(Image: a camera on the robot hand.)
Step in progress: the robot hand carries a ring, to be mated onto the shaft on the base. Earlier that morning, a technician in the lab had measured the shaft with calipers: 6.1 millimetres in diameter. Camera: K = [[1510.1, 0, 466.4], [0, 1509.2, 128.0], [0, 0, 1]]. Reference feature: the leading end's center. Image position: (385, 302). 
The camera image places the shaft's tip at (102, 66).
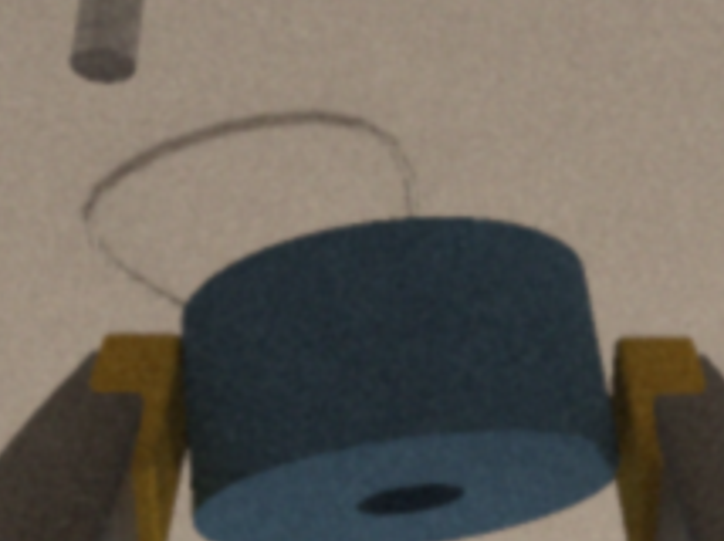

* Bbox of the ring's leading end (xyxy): [180, 215, 583, 372]
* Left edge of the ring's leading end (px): (180, 317)
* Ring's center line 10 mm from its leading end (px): (398, 402)
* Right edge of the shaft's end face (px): (136, 68)
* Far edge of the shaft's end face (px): (104, 83)
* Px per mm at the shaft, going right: 11.0
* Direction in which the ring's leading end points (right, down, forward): [-0.14, -0.88, 0.46]
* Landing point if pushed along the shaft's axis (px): (387, 147)
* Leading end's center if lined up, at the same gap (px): (80, 231)

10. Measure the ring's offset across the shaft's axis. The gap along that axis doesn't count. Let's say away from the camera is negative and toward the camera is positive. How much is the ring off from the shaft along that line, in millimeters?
-11.1 mm

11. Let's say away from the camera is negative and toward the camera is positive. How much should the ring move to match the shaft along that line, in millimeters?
+11.1 mm

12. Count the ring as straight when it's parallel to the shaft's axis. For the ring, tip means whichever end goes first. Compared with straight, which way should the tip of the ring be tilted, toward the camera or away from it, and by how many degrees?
Away from the camera, 2°

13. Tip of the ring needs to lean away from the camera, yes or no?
Yes
